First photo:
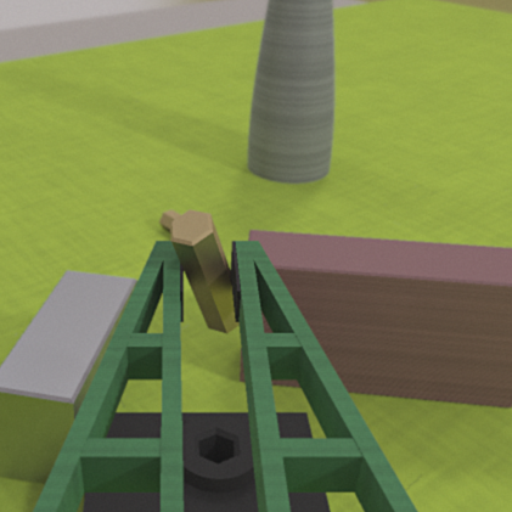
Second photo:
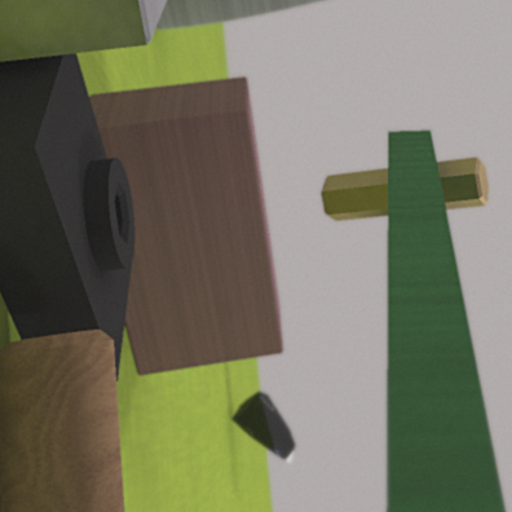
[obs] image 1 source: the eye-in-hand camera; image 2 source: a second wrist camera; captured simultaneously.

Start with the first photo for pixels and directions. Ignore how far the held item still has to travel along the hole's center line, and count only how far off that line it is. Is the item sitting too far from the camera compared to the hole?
No

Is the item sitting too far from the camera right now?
No

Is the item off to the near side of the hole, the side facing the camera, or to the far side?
near

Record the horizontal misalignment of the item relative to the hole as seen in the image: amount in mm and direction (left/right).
0.9 mm right

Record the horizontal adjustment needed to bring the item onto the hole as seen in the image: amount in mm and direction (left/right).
0.9 mm left

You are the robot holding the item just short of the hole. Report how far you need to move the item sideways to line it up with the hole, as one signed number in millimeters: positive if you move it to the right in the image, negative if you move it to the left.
-0.9 mm

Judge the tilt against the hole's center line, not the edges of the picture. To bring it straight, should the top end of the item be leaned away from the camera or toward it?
Lean it 22 degrees away from the camera.

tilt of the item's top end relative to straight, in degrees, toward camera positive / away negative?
+22°

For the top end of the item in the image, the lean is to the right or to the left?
left

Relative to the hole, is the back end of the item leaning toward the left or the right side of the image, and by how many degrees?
Toward the left side, 14 degrees

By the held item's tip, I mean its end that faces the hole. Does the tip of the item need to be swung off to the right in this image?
No.
